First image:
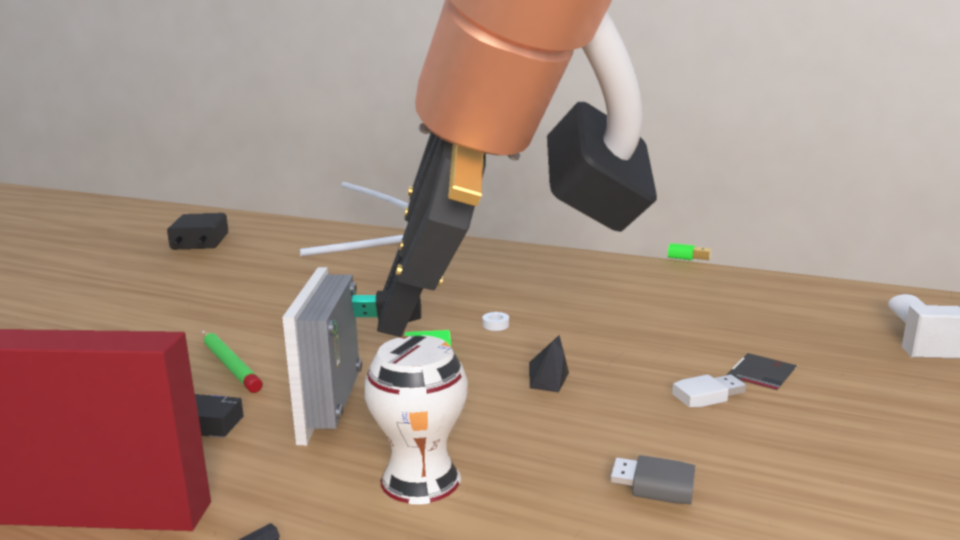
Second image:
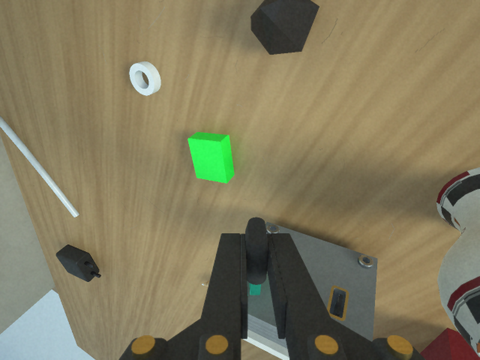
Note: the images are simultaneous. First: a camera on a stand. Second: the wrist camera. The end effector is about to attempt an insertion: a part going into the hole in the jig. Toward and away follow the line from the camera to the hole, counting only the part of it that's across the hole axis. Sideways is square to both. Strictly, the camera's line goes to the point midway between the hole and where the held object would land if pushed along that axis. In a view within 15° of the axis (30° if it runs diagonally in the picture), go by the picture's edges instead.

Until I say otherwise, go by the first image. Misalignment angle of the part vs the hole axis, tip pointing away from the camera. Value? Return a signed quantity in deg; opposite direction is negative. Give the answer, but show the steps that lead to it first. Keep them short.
If it were straight, the part would be seen about 78° from end-on
It's seen about 79° from end-on
Its back end leans 79 - 78 = 1° farther from the camera, so its tip points closer to the camera
So: -1
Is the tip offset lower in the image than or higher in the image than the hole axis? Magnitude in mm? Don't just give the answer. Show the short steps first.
Tip at (353, 306), hole at (337, 351)
Gap along the axis ≈ 1.2 mm
Pushed straight in, it lands at (351, 306)
Its miss has a component of 45.1 px up in the image
Scale that way ≈ 2.11 px/mm
Offset = 45.1 / 2.11 = 21.4 mm
So: 21.4 mm higher
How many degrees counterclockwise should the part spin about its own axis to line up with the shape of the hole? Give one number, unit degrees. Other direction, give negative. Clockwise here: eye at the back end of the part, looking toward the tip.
-25
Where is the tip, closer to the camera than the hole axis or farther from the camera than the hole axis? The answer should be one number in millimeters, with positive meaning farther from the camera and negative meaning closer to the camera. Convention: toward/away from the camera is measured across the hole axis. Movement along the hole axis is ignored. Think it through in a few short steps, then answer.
The first image: tip at (353, 306), hole at (337, 351)
The second image: tip at (254, 282), hole at (338, 302)
Let g be the gap along the axis, d the offset away from the first image's camera, and s the offset downward in the first image
s ≈ -21.3 mm
In the first image it looks 7.5 mm out along the axis: 0.98 g + 0.22 d + 0.01 s = 7.5
In the second image it looks -33.6 mm across the axis (right is positive): -0.97 d + 0.24 s = -33.6
Solving: g = 1.3 mm, d = 29.4 mm
So: 29.4
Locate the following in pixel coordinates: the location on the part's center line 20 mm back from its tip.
(393, 306)
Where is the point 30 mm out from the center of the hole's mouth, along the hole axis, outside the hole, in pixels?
(402, 351)
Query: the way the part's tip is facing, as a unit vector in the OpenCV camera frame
[-1.00, -0.01, 0.04]
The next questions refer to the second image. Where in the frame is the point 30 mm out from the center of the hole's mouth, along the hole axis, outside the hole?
(356, 257)
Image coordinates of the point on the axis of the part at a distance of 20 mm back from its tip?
(255, 253)
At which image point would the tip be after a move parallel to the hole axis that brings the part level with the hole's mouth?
(254, 284)
